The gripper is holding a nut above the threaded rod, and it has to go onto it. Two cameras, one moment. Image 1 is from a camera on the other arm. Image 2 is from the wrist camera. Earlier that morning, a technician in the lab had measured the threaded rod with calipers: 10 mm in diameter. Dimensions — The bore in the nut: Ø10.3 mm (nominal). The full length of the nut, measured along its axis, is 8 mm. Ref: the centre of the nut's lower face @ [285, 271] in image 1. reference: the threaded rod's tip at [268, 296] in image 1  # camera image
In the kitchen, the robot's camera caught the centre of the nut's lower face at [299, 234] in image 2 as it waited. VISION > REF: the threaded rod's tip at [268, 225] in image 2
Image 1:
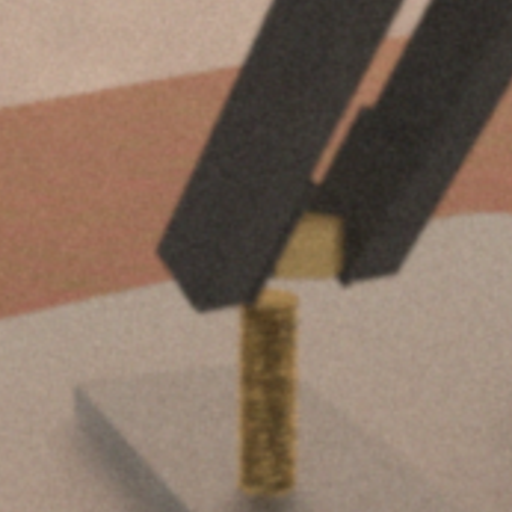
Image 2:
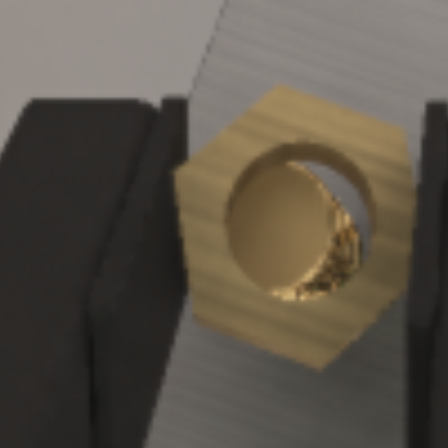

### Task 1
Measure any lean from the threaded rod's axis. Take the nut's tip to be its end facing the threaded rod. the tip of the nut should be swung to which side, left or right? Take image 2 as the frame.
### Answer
right

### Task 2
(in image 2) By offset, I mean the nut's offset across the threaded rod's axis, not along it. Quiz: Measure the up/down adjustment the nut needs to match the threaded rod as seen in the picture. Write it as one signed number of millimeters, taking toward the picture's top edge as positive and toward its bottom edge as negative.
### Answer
+1.0 mm

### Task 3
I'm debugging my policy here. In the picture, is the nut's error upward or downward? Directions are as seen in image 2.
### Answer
Downward
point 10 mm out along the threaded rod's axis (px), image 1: [269, 235]
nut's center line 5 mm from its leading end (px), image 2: [300, 225]
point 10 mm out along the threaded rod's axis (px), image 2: [253, 213]
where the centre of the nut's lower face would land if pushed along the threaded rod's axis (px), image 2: [303, 238]
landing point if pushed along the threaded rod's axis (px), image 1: [285, 294]

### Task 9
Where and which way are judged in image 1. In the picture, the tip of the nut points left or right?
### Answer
left
